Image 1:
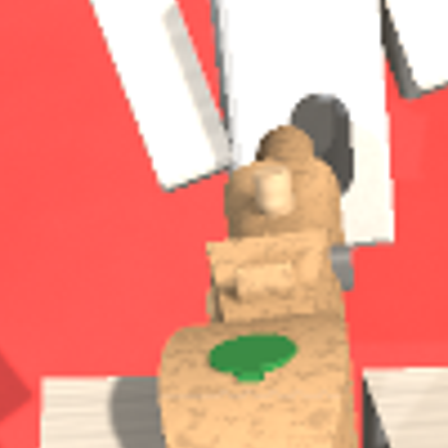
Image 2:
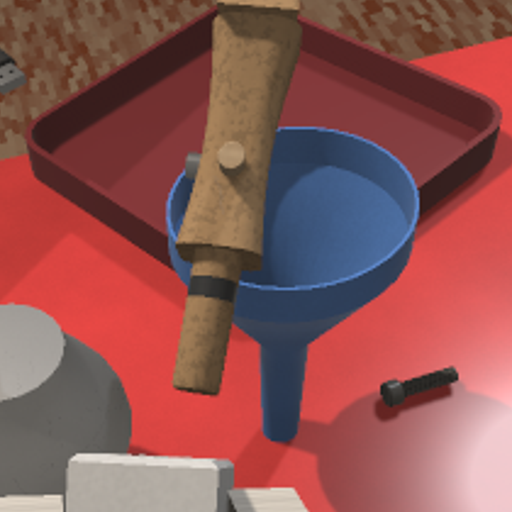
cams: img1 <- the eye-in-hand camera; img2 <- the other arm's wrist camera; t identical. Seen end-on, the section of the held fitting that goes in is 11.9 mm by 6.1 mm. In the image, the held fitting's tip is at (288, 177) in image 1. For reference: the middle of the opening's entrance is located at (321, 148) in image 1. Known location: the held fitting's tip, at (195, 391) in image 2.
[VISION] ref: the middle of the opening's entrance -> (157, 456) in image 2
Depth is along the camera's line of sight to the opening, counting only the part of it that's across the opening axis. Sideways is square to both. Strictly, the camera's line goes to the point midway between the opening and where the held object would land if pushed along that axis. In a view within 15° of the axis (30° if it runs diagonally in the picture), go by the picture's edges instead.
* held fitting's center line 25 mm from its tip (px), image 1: (284, 257)
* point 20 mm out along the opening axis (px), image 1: (345, 201)
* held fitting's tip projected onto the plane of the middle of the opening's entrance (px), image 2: (191, 458)
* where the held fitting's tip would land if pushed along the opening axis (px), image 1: (279, 155)
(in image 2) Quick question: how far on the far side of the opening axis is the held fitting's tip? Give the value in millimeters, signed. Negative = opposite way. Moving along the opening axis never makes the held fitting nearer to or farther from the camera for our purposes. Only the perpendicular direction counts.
-0.3
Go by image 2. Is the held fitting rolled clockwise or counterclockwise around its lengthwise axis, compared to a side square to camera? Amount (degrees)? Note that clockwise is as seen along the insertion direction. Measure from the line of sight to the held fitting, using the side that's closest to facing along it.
4 degrees clockwise
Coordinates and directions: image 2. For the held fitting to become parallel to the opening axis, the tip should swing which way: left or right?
right
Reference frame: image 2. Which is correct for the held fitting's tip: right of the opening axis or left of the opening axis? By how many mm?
4.7 mm right
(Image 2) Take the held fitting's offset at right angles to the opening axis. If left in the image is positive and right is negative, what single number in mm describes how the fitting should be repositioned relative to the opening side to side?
+4.7 mm
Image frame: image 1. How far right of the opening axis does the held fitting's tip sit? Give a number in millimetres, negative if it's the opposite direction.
-4.5
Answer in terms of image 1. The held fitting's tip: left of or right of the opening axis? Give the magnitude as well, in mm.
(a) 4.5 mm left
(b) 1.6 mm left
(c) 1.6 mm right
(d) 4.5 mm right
a
